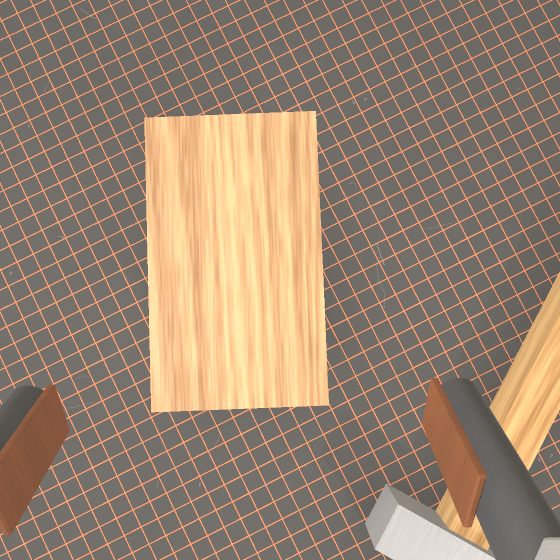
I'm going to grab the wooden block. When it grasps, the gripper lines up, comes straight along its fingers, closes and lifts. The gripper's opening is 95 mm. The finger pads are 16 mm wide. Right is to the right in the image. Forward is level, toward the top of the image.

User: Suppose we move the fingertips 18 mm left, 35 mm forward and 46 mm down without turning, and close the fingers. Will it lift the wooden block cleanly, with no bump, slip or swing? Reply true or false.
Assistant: true

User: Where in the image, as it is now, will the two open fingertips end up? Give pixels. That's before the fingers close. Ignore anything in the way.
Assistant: (80, 282) and (334, 278)

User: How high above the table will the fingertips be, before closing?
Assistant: 60 mm

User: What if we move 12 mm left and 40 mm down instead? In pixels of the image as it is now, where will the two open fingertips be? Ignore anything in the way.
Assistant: (88, 379) and (354, 375)

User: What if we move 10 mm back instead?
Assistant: (62, 444) and (426, 438)

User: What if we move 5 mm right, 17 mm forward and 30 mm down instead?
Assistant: (127, 334) and (410, 329)

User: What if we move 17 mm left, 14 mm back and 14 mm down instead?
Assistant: (30, 442) and (353, 437)

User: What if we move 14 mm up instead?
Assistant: (33, 422) and (445, 415)

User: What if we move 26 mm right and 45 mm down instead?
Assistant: (197, 377) and (455, 372)
